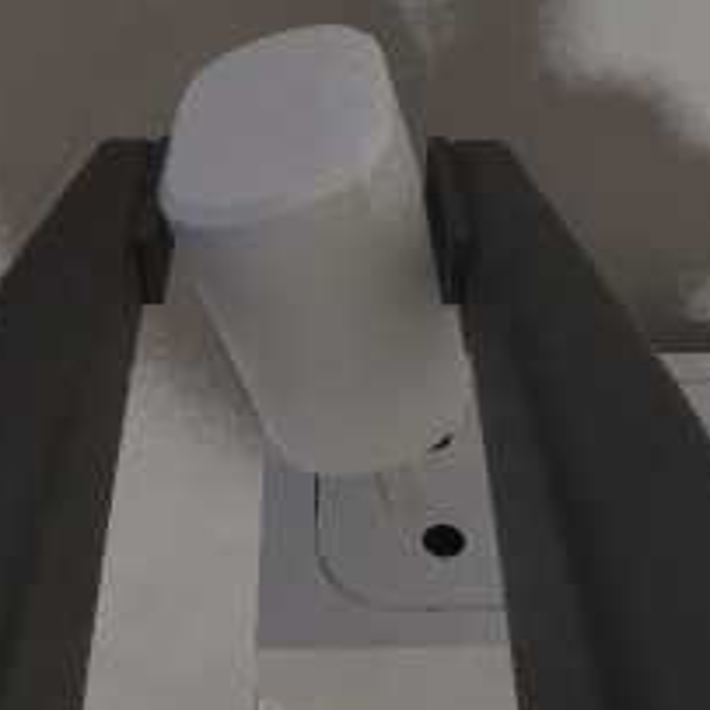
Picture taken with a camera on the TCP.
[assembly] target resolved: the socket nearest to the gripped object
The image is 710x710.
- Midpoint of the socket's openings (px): [437, 485]

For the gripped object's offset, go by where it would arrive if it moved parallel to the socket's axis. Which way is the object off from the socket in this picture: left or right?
left

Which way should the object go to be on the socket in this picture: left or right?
right

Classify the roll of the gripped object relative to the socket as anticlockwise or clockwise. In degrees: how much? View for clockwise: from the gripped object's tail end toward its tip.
0.0°

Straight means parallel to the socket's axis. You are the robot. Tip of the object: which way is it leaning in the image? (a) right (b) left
a

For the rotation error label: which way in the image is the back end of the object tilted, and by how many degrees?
Left, 17.7°
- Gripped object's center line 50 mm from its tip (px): [271, 103]
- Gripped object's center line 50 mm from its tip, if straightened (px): [435, 81]
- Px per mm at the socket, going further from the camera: 5.5
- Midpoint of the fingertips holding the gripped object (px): [303, 166]

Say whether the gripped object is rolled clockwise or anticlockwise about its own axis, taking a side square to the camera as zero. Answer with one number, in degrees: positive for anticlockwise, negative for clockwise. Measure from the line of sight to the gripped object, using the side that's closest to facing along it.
-10.8
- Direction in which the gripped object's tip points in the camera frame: [0.32, 0.76, 0.56]
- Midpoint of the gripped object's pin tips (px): [402, 452]
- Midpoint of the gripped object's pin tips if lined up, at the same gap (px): [446, 424]
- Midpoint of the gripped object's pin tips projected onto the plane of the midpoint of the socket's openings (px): [395, 514]

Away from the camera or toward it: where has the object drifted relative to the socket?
Toward it

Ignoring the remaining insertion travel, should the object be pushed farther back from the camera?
Yes.
